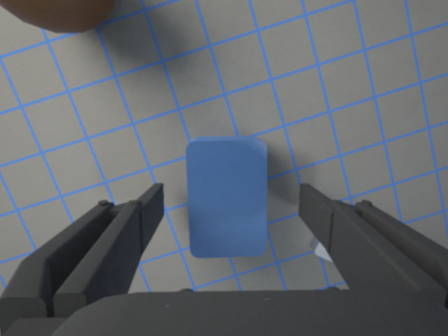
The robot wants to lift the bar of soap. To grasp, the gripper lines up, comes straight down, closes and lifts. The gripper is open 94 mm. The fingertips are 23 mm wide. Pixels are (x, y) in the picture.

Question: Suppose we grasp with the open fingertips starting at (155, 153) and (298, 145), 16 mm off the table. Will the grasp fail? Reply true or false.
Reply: false
